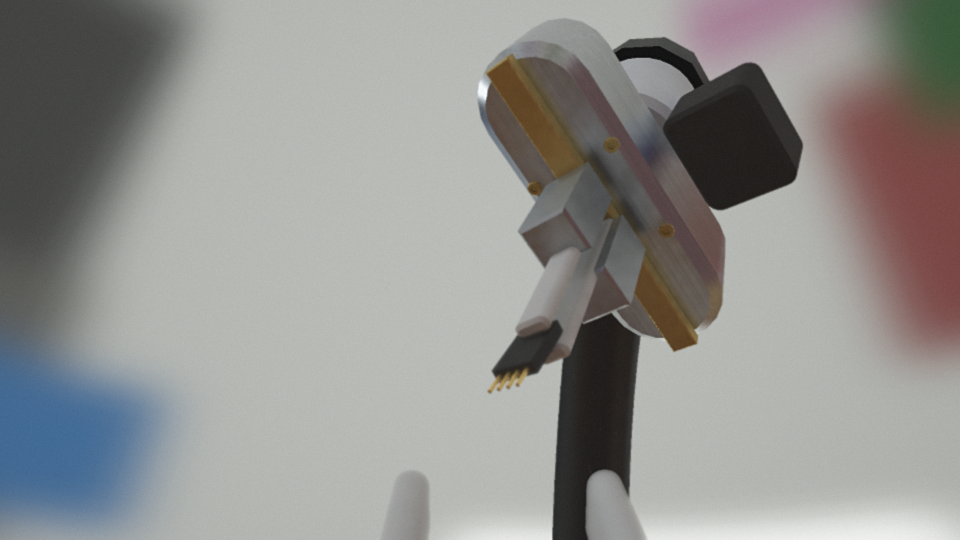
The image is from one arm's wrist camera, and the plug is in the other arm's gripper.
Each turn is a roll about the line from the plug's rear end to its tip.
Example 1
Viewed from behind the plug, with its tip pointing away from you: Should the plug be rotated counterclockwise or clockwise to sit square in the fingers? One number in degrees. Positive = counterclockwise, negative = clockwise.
-5
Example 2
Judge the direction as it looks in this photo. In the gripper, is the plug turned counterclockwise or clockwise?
clockwise
